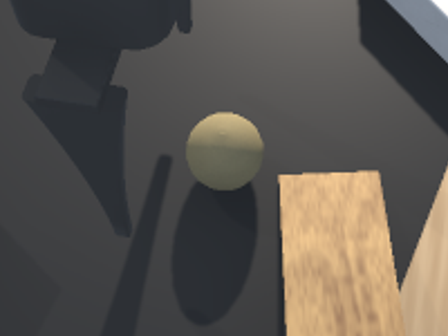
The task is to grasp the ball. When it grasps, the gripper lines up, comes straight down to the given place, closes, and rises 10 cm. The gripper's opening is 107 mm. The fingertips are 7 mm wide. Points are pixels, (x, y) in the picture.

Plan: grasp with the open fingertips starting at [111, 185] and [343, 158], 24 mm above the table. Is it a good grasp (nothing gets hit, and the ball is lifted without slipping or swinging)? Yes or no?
No
